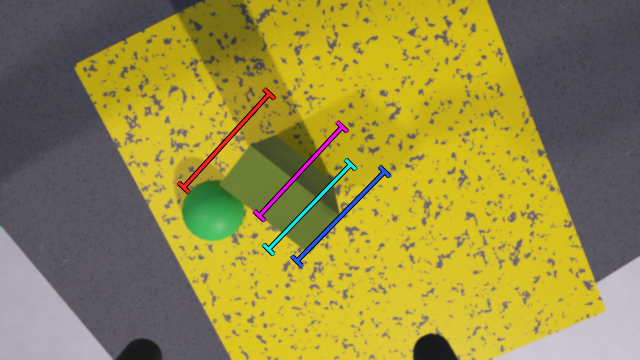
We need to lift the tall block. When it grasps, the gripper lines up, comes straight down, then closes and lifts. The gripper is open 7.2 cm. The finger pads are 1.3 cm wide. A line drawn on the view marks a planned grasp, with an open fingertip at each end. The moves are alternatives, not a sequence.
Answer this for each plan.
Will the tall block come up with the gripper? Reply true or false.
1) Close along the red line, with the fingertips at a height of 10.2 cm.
false
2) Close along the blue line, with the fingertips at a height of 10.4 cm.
false
